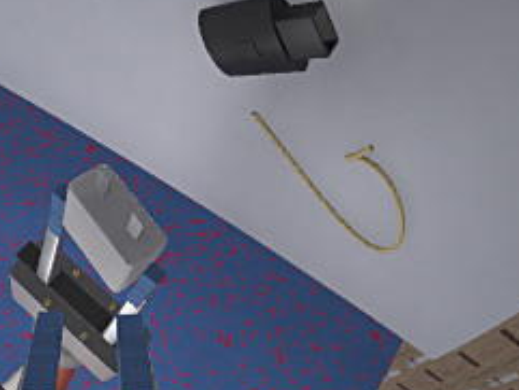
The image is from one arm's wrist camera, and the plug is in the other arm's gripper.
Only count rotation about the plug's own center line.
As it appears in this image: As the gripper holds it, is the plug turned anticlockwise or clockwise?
Clockwise

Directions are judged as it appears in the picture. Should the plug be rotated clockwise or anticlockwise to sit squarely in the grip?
Anticlockwise

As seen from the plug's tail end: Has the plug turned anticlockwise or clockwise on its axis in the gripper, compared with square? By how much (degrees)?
Anticlockwise, 12 degrees
